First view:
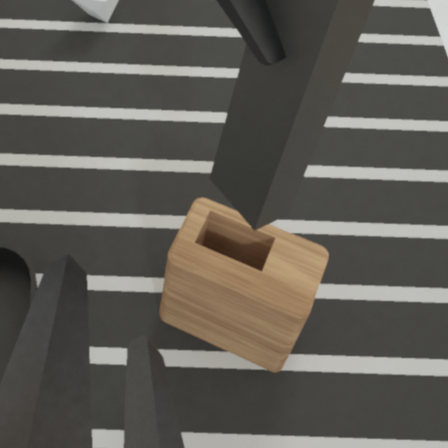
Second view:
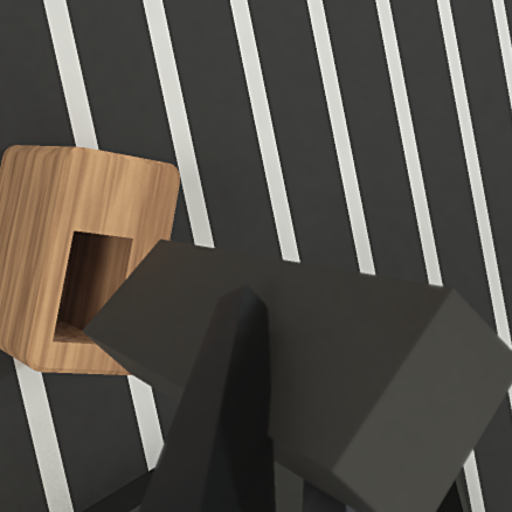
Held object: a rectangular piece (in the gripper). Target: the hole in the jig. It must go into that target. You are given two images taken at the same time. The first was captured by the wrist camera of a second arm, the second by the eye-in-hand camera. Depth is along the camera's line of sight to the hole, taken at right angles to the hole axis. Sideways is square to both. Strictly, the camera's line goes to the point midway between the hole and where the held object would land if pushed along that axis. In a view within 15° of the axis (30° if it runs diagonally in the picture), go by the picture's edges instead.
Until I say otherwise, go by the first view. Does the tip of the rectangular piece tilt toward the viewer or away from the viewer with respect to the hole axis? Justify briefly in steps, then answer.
Tip at [248, 196]
50 mm back along its center line: [279, 102]
If it were straight, that would be at [271, 112]
The difference has a component of 13.4 px away from the viewer
At about 2.19 px/mm, that's 13.4 / 2.19 = 6.1 mm
Its tail end leans asin(6.1 / 50) = 7° that way, so its tip points toward the viewer
So: toward

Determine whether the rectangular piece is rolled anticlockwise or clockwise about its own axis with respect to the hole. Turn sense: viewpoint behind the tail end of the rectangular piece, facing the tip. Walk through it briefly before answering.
Across its tip, its midline runs from [226, 171] to [271, 222]
Matched to the hole, that would run from [213, 181] to [283, 211]
So it's rolled about 33° clockwise
So: clockwise

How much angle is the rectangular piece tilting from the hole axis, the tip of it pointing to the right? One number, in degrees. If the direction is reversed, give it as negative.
-2

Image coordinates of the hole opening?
[235, 240]

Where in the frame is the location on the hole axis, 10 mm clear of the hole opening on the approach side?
[238, 227]

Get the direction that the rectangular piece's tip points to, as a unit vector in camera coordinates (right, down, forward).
[-0.11, 0.73, 0.68]

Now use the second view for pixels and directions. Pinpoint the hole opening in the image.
[94, 288]

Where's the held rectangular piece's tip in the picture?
[145, 305]

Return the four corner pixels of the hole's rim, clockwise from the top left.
[73, 230], [133, 238], [113, 345], [52, 341]

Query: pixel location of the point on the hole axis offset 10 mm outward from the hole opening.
[108, 293]

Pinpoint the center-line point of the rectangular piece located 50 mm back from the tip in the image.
[227, 336]

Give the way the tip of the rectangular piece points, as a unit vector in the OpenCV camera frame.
[-0.48, 0.09, 0.87]

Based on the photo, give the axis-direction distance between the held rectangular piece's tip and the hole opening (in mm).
32.8 mm

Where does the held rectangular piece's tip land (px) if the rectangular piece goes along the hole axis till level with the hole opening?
[94, 287]

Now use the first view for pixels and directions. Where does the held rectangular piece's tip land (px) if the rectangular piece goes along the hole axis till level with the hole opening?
[235, 240]
